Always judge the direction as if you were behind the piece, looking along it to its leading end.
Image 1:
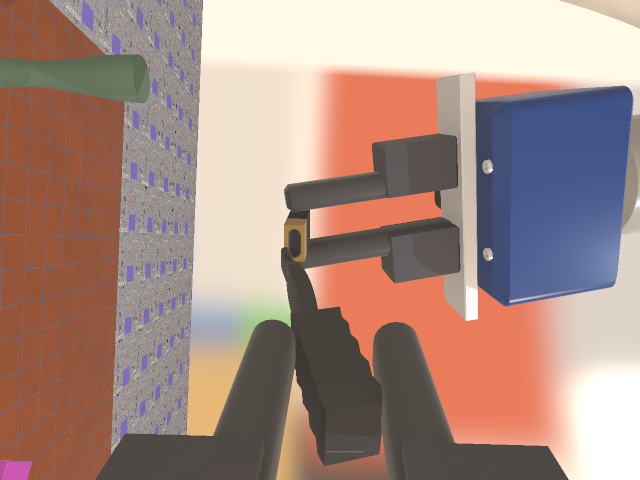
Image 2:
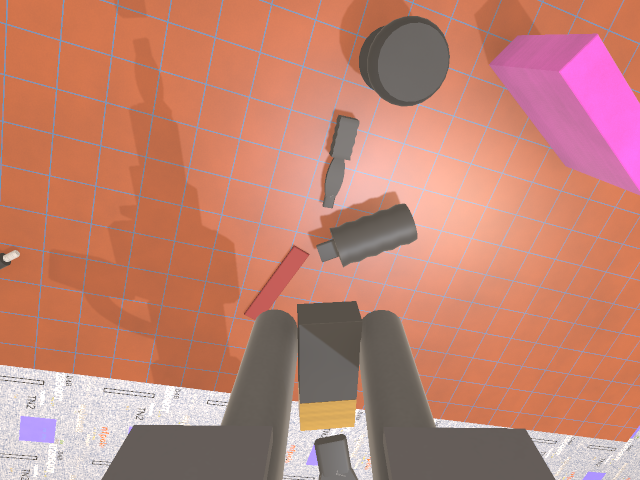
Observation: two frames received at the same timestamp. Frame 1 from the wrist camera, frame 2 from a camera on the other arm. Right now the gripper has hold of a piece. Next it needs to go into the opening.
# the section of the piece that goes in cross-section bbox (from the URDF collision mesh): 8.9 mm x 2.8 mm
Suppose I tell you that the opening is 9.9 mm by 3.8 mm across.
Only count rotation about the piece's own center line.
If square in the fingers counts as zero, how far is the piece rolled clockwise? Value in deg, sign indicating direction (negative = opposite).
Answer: 1
